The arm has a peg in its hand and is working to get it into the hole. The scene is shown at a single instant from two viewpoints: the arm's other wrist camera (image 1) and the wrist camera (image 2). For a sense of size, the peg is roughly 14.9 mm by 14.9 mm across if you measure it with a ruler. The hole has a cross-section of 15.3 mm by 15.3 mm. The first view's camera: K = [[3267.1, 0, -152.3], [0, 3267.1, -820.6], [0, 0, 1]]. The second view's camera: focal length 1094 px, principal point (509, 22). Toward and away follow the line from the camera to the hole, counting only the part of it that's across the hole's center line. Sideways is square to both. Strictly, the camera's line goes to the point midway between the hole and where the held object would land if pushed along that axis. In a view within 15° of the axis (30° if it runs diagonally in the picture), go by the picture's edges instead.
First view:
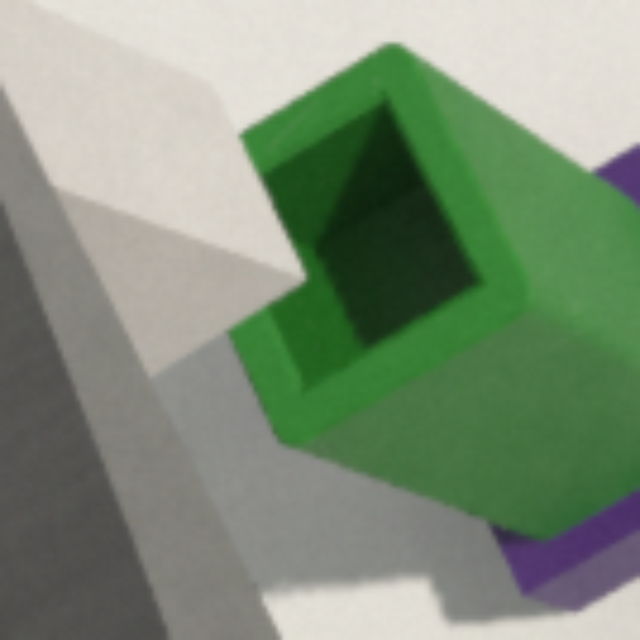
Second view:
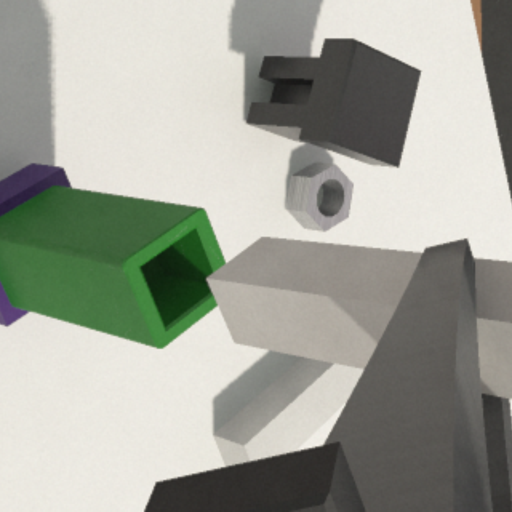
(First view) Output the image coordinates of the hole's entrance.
(341, 239)

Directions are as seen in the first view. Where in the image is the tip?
(171, 235)

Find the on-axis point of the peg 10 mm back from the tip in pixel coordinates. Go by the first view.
(105, 211)

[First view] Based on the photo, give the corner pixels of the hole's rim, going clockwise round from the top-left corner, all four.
(214, 200), (380, 98), (475, 281), (301, 384)

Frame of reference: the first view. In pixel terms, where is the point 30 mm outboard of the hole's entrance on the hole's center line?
(184, 158)

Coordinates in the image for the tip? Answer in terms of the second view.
(248, 288)

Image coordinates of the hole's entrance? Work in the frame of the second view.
(182, 277)

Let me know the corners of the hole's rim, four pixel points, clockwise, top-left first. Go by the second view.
(141, 267), (197, 227), (220, 286), (167, 328)

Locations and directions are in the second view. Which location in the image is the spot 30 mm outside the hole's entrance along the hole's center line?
(274, 297)

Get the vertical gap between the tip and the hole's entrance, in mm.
27.6

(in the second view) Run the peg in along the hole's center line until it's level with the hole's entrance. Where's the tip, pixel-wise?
(164, 270)

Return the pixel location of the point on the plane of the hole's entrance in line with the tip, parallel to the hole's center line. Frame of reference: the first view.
(318, 304)

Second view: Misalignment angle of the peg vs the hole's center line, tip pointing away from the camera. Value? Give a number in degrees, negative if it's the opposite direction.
+2

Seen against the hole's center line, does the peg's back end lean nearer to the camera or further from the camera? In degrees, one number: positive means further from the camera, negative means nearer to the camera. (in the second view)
-2

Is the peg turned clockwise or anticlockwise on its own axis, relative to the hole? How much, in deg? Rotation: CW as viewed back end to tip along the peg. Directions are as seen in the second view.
0°

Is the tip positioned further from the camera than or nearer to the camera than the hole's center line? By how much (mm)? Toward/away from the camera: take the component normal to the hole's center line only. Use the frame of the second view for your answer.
5.0 mm nearer

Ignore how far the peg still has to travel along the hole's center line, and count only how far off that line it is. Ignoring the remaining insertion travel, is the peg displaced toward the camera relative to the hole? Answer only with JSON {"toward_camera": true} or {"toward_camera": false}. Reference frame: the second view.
{"toward_camera": true}

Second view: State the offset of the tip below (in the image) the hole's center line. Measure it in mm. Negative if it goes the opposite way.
-0.5

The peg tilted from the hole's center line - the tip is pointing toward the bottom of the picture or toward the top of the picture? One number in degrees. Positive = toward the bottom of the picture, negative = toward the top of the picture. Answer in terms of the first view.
-2

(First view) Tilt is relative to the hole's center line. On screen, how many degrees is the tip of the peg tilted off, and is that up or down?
2°, up

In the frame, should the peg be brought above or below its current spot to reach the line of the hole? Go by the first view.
Above

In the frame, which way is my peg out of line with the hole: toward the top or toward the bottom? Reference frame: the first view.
bottom
